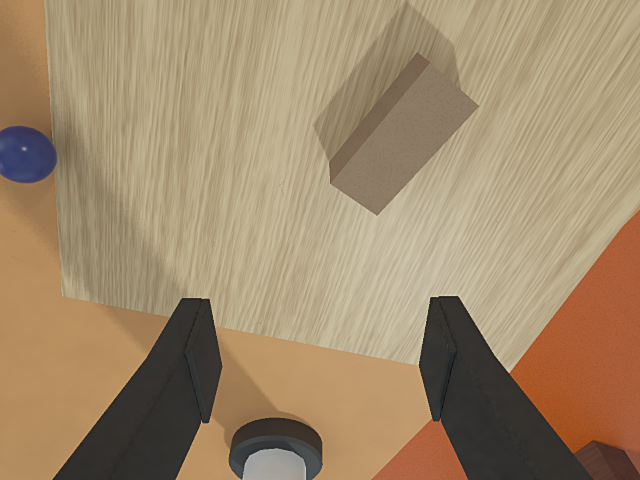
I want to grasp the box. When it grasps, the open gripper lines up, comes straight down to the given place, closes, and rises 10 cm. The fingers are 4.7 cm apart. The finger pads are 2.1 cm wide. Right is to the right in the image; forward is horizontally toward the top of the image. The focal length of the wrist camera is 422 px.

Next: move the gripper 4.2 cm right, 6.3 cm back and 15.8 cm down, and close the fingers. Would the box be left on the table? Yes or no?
Yes

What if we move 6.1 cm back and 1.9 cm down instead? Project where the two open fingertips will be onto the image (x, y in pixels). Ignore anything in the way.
(251, 421) and (388, 420)

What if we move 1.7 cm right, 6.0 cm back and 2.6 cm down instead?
(301, 403) and (433, 402)
